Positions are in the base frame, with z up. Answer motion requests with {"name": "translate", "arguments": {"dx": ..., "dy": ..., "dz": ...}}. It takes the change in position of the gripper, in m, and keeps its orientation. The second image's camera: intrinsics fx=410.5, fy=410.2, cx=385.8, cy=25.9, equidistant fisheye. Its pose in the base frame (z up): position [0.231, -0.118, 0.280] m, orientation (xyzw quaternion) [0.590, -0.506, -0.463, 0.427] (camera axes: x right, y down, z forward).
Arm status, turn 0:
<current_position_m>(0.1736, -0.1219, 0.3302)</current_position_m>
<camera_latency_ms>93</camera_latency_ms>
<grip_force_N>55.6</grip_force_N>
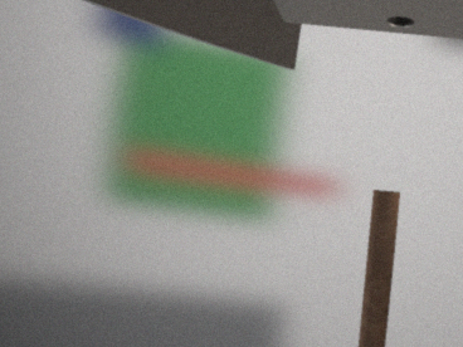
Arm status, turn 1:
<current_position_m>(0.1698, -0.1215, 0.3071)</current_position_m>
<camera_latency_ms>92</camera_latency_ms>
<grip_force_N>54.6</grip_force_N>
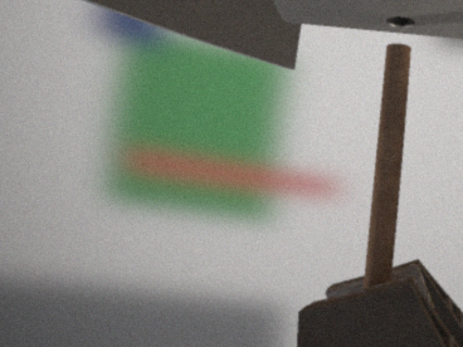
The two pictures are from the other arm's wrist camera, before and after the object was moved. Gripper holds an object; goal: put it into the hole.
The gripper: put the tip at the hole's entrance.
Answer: {"name": "translate", "arguments": {"dx": -0.0007, "dy": 0.0001, "dz": -0.0045}}
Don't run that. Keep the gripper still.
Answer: {"name": "translate", "arguments": {"dx": 0.0000, "dy": 0.0000, "dz": 0.0000}}
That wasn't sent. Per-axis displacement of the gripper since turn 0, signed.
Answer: (-0.0038, 0.0004, -0.0231)
